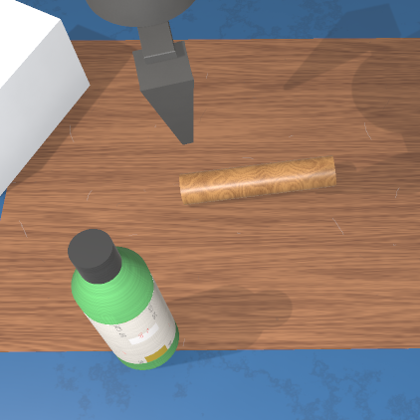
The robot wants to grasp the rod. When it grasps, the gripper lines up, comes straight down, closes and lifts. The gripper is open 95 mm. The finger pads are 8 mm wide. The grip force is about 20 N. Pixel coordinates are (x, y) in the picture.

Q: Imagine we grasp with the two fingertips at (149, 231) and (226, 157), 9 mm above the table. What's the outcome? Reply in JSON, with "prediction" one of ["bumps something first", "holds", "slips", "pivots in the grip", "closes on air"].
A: {"prediction": "slips"}
